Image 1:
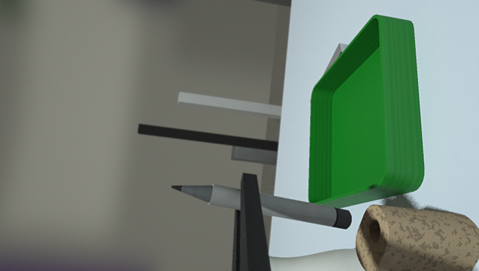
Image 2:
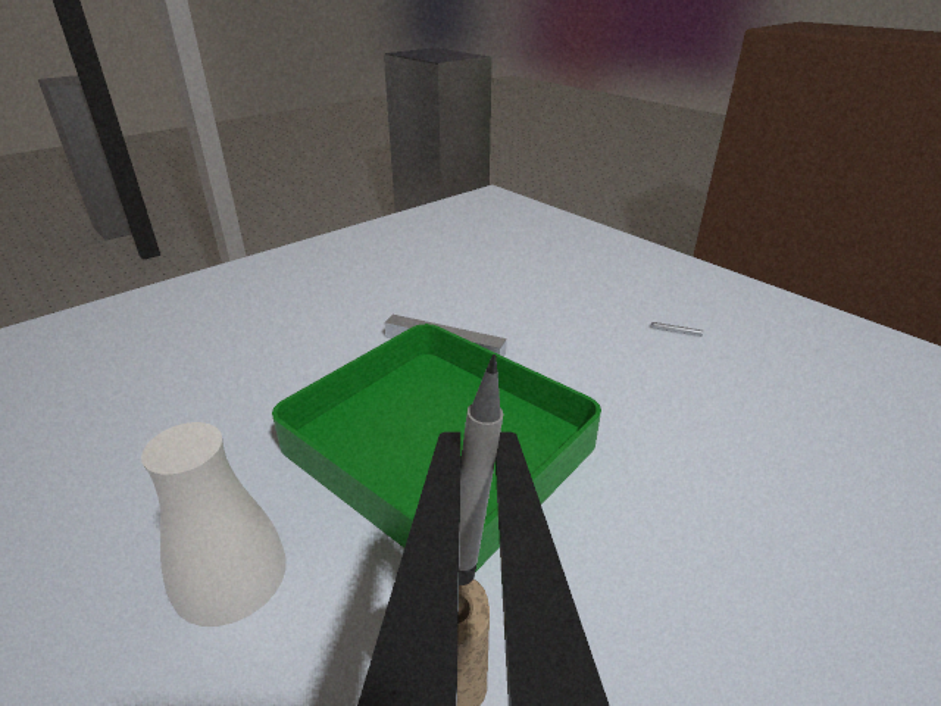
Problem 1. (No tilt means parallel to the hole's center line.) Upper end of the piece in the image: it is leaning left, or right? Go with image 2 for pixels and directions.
right
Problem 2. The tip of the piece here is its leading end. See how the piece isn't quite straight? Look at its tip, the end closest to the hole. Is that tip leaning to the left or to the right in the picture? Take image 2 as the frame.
Left
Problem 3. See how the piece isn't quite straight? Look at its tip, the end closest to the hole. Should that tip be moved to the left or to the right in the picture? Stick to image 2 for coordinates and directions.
Right
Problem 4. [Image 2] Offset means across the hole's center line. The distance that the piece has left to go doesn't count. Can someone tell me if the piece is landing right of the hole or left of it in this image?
It's landing right of it.
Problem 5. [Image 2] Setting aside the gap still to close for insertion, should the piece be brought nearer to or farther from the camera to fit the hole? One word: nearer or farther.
nearer
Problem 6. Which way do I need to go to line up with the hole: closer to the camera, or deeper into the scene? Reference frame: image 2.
Closer to the camera.
